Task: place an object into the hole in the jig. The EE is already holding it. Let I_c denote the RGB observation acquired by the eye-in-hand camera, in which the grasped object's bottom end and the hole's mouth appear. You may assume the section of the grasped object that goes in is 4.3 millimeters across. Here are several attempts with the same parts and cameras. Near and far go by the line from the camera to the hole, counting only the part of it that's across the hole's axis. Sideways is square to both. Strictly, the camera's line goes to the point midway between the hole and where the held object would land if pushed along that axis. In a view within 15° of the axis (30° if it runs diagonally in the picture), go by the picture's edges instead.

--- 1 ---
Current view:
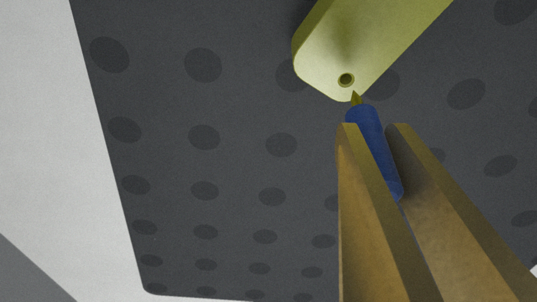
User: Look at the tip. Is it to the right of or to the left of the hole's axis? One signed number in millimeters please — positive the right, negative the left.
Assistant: 1.3
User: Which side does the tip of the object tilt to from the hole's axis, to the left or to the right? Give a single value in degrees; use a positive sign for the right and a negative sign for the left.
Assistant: 2

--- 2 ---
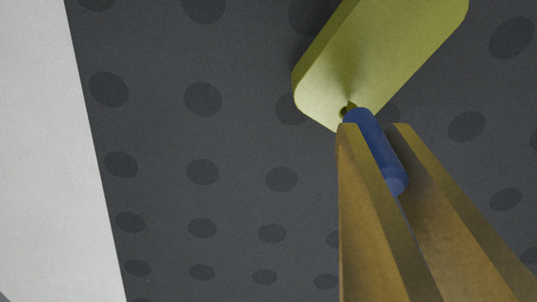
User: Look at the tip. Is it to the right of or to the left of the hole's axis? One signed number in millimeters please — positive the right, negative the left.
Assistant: 2.4
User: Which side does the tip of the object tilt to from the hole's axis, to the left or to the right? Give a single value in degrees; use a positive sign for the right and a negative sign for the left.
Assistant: 0

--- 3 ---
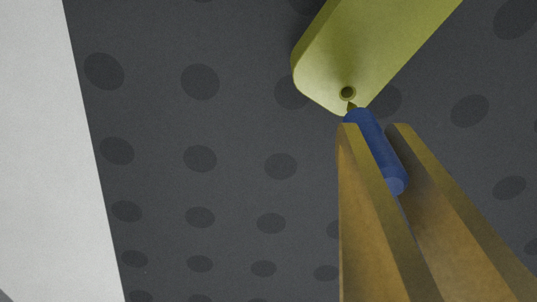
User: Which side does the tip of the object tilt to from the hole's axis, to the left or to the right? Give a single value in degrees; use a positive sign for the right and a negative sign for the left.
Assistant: 0

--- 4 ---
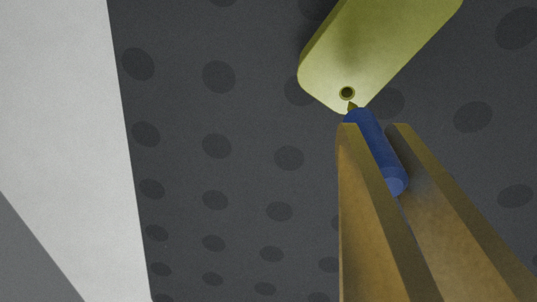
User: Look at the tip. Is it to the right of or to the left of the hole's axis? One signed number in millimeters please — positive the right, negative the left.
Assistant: 0.4
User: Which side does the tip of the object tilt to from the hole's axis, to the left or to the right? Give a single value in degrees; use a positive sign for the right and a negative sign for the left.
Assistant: -7

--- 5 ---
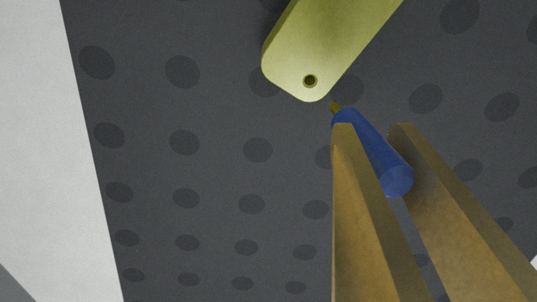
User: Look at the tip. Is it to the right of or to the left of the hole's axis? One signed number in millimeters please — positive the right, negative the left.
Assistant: 5.5
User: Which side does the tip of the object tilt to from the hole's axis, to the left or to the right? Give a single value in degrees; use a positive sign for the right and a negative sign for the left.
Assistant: -11
